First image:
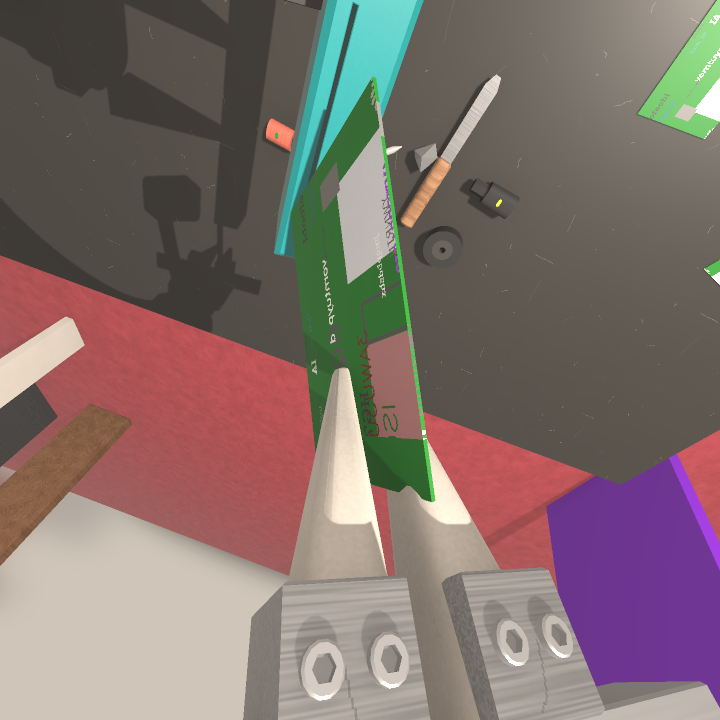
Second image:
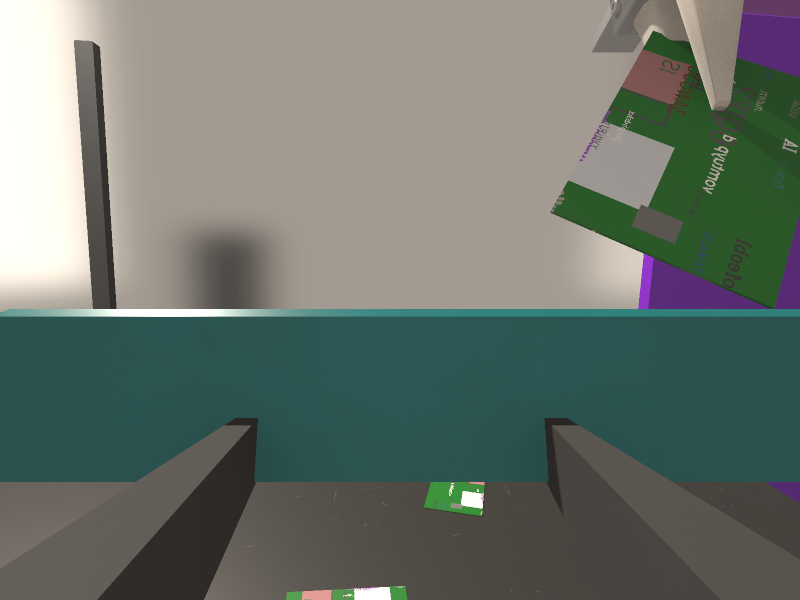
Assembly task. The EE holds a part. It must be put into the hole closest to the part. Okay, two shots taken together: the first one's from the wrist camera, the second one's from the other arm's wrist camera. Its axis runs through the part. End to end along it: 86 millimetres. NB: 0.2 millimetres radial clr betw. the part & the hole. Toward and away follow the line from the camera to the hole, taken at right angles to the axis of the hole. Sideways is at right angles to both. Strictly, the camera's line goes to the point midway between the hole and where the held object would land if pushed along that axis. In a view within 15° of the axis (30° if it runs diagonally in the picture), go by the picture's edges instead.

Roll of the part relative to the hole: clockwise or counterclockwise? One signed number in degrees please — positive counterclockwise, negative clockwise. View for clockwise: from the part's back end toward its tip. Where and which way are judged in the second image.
-5

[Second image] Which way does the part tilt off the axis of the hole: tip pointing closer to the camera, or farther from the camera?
closer

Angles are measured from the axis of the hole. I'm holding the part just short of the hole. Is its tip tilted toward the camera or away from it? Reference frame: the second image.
Toward the camera.

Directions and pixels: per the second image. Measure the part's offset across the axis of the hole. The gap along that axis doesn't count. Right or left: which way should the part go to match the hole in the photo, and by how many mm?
Left, 3.4 mm

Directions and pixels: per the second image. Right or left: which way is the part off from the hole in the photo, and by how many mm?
Right, 3.4 mm

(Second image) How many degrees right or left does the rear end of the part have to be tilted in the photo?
20° left.

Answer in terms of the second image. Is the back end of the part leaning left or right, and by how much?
Right, 20°

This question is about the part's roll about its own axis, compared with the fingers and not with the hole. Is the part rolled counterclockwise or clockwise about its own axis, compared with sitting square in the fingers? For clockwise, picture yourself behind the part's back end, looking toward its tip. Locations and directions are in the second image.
clockwise

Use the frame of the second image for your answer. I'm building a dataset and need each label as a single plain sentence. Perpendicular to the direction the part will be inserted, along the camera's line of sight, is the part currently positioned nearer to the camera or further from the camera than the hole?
It is positioned further from the camera.

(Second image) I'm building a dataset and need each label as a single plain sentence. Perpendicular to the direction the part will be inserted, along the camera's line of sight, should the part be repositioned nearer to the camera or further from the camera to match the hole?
It should be repositioned nearer to the camera.
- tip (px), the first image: (323, 161)
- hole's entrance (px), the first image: (323, 129)
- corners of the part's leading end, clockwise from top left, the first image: (369, 81), (372, 82), (294, 210), (291, 210)
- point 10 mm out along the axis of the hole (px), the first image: (325, 140)
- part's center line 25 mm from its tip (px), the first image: (333, 246)
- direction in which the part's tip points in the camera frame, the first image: [-0.12, -0.99, 0.11]
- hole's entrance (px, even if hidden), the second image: (645, 312)
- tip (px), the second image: (655, 257)
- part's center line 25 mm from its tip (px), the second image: (684, 188)
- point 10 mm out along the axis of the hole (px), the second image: (641, 271)
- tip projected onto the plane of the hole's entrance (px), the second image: (662, 313)
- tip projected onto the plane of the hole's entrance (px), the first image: (321, 144)
